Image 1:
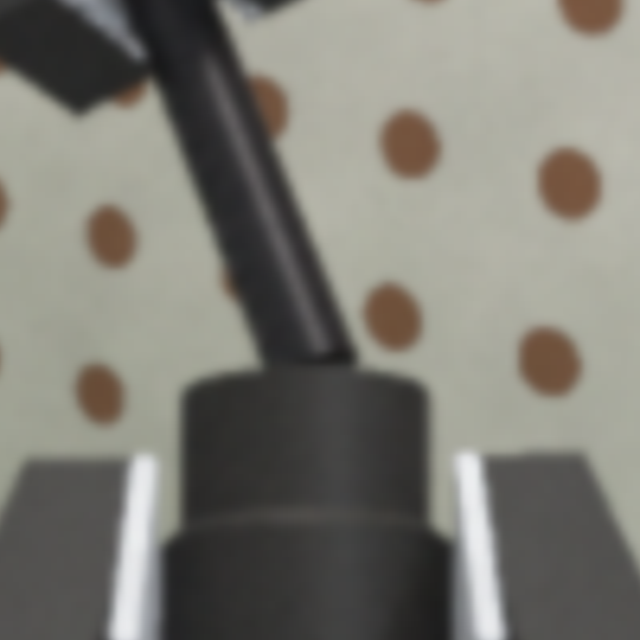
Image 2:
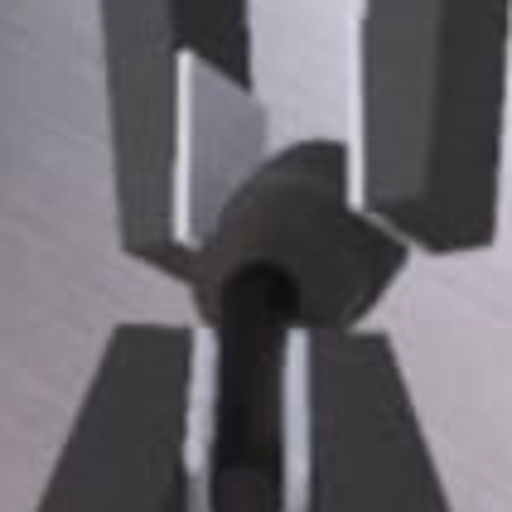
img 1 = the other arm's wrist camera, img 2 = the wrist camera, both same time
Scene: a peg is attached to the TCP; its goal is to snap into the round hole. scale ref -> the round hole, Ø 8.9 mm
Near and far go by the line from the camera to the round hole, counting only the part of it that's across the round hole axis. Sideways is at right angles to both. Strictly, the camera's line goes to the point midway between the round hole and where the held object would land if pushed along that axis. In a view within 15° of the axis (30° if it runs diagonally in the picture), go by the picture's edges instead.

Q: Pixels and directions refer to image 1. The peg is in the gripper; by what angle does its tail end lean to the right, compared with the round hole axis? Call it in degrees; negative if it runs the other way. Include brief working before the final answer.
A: Tip at (315, 373)
30 mm back along its center line: (190, 54)
If it were straight, that would be at (312, 13)
The difference has a component of 122.8 px to the left
At about 12.24 px/mm, that's 122.8 / 12.24 = 10.0 mm
Its tail end leans asin(10.0 / 30) = 19° that way, so its tip points to the right
So: -19
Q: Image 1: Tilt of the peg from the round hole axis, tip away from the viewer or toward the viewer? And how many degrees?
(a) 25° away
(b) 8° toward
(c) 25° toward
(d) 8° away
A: b
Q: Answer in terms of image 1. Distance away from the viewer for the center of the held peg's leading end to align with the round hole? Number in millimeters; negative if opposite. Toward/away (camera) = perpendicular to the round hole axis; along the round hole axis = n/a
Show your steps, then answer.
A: Image 1: tip at (315, 373), round hole at (305, 395)
Image 2: tip at (252, 292), round hole at (265, 294)
Let g be the gap along the axis, d the offset away from image 1's camera, and s the offset to the right in image 1
s ≈ 0.8 mm
In image 1 it looks 1.7 mm out along the axis: 0.97 g - 0.23 d = 1.7
In image 2 it looks -1.3 mm across the axis (right is positive): 0.82 d - 0.57 s = -1.3
Solving: g = 1.5 mm, d = -1.0 mm
So: 1.0
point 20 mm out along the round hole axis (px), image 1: (303, 151)
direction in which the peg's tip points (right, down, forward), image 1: [0.35, 0.84, -0.42]
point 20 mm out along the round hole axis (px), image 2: (198, 370)
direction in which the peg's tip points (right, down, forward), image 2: [0.01, -0.40, 0.92]
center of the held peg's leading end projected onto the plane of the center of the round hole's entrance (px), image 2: (256, 287)
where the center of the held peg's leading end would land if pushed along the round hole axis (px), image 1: (315, 392)
